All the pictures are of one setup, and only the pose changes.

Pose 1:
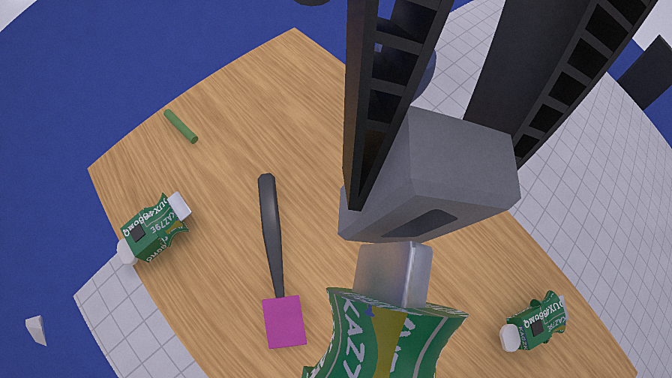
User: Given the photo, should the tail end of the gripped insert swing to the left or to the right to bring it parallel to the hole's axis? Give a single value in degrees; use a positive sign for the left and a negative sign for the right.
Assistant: -7

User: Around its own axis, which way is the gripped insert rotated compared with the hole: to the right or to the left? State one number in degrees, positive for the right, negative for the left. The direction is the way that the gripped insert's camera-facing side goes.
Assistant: 4
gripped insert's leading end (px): (396, 245)
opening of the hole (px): (419, 227)
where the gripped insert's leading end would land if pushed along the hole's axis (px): (396, 226)

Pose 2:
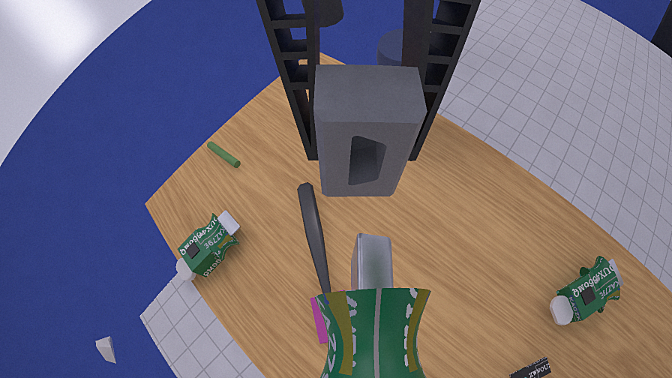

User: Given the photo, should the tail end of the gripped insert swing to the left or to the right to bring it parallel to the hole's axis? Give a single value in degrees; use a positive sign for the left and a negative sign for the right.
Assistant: 0

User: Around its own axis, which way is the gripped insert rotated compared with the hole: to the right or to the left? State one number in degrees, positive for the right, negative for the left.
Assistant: 0
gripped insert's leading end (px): (369, 247)
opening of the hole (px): (366, 164)
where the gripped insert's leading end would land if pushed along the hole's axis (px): (366, 164)

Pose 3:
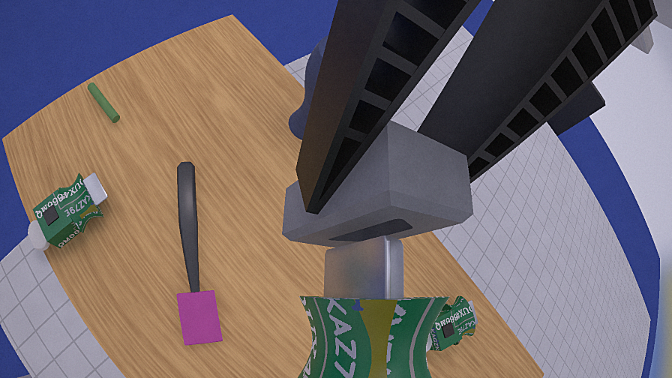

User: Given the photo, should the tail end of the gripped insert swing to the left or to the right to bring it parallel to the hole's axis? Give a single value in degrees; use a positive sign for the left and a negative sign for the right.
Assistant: 1

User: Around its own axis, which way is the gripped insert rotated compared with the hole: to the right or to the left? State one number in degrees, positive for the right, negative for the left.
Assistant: -3
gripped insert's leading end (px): (364, 245)
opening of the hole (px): (371, 233)
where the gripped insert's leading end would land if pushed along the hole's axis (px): (364, 231)

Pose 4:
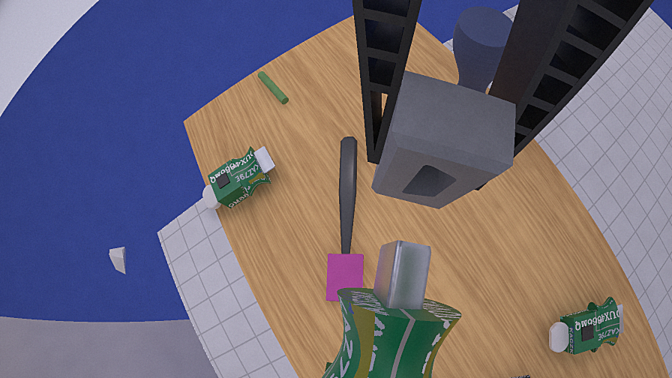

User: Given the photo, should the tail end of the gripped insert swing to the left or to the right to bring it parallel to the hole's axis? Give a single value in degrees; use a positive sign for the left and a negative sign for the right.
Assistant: 5

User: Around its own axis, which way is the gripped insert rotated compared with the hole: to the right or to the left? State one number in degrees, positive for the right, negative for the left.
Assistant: 0
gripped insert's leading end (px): (404, 245)
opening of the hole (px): (428, 185)
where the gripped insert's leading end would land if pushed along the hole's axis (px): (419, 176)

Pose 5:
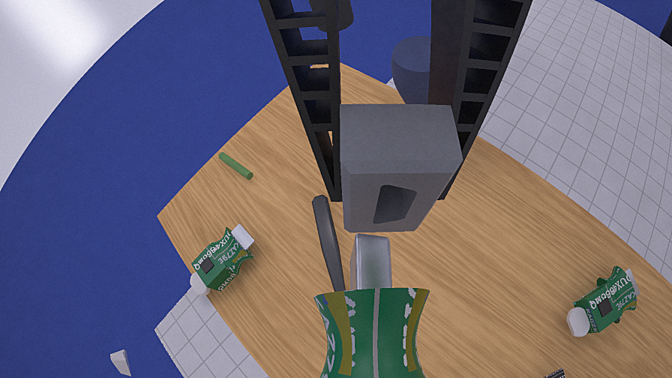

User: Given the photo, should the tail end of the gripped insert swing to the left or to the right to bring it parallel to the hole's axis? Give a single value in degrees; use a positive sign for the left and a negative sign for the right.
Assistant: 0

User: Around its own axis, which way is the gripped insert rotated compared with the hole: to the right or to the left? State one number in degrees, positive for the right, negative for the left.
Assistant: 2
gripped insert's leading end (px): (368, 247)
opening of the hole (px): (393, 207)
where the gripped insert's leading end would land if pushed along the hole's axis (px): (366, 208)
